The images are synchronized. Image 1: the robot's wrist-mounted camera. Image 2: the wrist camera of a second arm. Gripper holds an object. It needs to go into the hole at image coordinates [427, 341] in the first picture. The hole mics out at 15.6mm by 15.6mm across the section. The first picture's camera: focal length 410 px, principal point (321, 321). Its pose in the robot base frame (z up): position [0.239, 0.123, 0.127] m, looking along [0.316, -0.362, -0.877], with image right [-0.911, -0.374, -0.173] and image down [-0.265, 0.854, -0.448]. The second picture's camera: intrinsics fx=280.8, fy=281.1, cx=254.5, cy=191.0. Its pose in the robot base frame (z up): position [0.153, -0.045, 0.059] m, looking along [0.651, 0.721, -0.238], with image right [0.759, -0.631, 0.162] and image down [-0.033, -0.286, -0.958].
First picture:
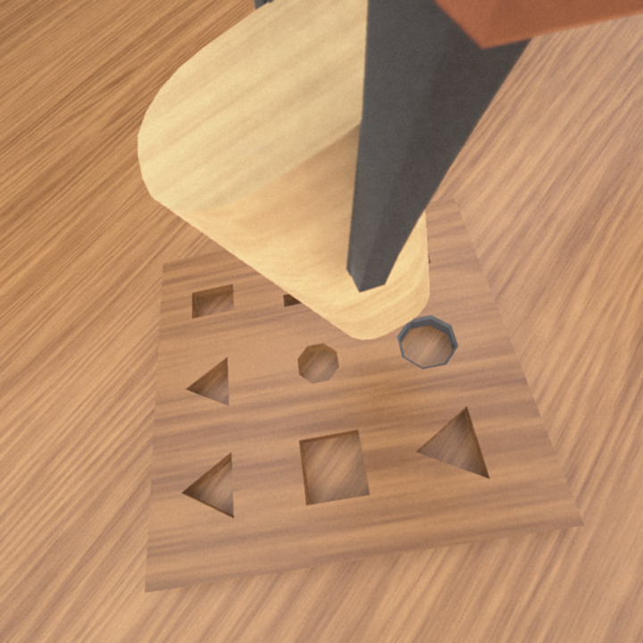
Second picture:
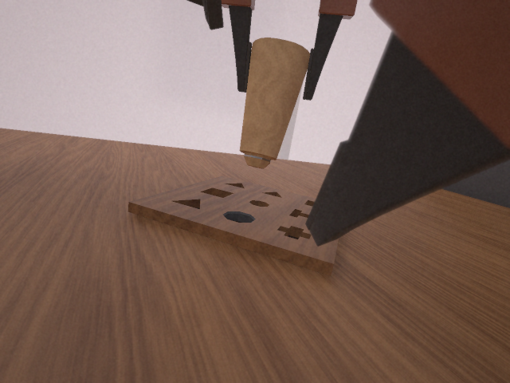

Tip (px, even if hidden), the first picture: (384, 305)
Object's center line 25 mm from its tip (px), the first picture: (354, 253)
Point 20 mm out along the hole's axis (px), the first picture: (430, 311)
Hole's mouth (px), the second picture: (239, 216)
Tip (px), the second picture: (255, 167)
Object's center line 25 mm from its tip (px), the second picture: (265, 124)
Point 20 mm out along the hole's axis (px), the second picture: (244, 182)
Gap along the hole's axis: 27.4 mm
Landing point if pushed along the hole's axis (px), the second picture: (248, 211)
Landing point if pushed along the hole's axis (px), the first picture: (387, 347)
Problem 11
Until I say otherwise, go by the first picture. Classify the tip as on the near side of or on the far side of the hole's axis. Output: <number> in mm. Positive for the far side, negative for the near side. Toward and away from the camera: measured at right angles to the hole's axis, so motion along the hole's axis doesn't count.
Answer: -2.5
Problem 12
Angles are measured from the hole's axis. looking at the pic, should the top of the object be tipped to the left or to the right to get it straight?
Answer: right
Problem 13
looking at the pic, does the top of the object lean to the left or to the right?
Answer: left
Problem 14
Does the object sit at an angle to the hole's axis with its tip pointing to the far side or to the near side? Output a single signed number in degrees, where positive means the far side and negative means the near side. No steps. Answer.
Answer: 3
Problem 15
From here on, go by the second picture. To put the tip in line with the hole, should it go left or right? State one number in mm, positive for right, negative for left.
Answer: -4.6
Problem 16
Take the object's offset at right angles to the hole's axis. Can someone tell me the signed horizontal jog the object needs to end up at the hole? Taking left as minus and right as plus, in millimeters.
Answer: -4.6 mm
